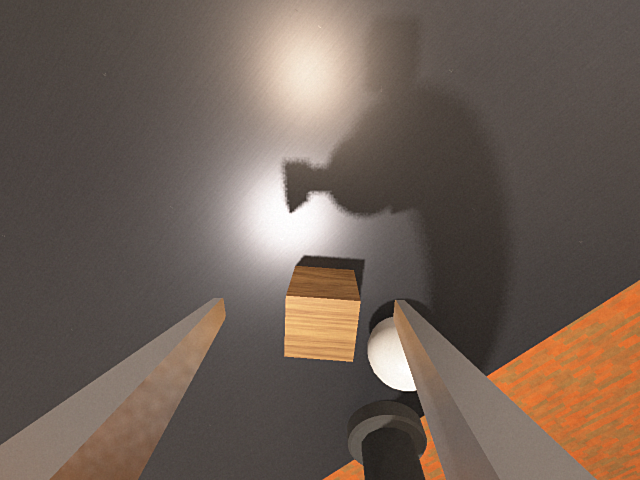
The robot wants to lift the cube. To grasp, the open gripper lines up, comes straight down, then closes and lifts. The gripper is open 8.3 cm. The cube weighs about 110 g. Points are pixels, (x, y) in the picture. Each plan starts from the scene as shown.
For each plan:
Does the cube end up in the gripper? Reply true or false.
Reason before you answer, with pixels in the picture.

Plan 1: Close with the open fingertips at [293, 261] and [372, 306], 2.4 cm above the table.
Way in: clear.
The fingers overlap it by 3.3 cm from their tips.
They meet a corner or a slope.
That's too steep for friction to hold.
Answer: false

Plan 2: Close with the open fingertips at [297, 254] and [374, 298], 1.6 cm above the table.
Way in: clear.
The fingers overlap it by 4.1 cm from their tips.
They meet a corner or a slope.
That's too steep for friction to hold.
Answer: false

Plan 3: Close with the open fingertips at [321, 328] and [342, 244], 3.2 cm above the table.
Way in: a finger hits the cube at [326, 349].
Answer: false

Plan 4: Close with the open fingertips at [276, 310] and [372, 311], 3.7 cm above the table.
Way in: clear.
The fingers overlap it by 2.1 cm from their tips.
Width at the pads: 5.7 cm
Once gripped, the pads press on it head-on.
Weight: about 110 g
Center of mass: [321, 309], 0.4 cm horizontally from the middle of where it's gripped
The pads can hold that.
Answer: true

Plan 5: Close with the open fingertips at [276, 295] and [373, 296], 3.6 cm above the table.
Way in: clear.
The fingers overlap it by 2.1 cm from their tips.
Width at the pads: 5.7 cm
Once gripped, the pads press on it head-on.
Weight: about 110 g
Center of mass: [321, 309], 1.8 cm horizontally from the middle of where it's gripped
The pads can hold that.
Answer: true

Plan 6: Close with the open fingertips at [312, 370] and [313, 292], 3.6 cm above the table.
Way in: a finger hits the cube at [305, 306].
Answer: false
